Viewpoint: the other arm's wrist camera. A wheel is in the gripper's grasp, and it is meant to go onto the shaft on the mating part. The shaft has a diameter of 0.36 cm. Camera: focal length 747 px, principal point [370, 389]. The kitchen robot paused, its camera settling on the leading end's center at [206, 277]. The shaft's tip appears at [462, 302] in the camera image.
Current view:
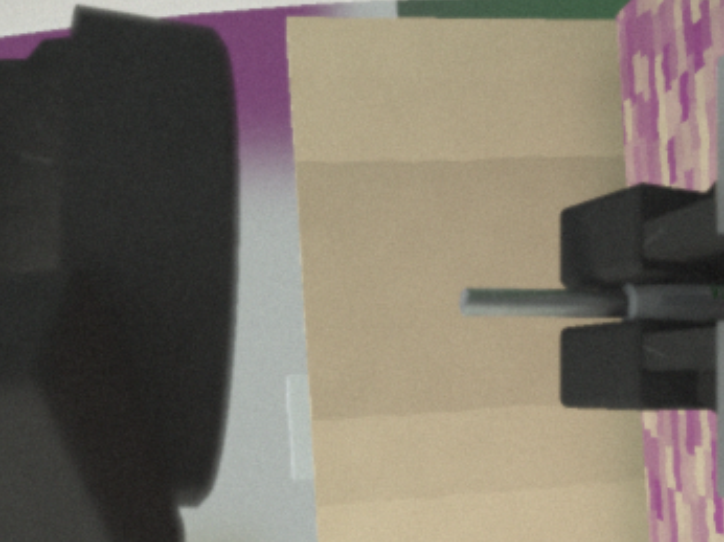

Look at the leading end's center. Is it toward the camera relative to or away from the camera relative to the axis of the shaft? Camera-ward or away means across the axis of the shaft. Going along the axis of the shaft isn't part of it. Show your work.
Leading end at [206, 277], shaft at [462, 302]
Gap along the axis ≈ 29.1 mm
Pushed straight on, it lands at [520, 282]
Its miss has a component of 56.3 px toward the camera
Scale that way ≈ 2.66 px/mm
Offset = 56.3 / 2.66 = 21.2 mm
Answer: toward
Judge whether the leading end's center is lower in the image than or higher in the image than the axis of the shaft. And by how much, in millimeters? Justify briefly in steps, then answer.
Leading end at [206, 277], shaft at [462, 302]
Gap along the axis ≈ 29.1 mm
Pushed straight on, it lands at [520, 282]
Its miss has a component of 20.3 px up in the image
Scale that way ≈ 9.28 px/mm
Offset = 20.3 / 9.28 = 2.2 mm
Answer: 2.2 mm higher
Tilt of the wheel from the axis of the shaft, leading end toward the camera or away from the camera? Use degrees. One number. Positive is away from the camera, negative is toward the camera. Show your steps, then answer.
If it were straight, the wheel would be seen about 95° from end-on
It's seen about 84° from end-on
Its tail end leans 95 - 84 = 11° toward the camera, so its leading end points away from the camera
Answer: 11
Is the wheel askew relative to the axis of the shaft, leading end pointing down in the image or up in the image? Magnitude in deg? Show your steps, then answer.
Leading end at [206, 277]
10 mm back along its center line: [86, 270]
If it were straight, that would be at [89, 276]
The difference has a component of 5.5 px up in the image
At about 11.74 px/mm, that's 5.5 / 11.74 = 0.5 mm
Its tail end leans asin(0.5 / 10) = 3° that way, so its leading end points down in the image
Answer: 3° down
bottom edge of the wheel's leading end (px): [199, 498]
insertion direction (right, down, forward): [0.99, -0.01, 0.14]
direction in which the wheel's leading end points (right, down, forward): [0.95, 0.02, 0.32]
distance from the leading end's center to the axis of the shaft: 21.3 mm
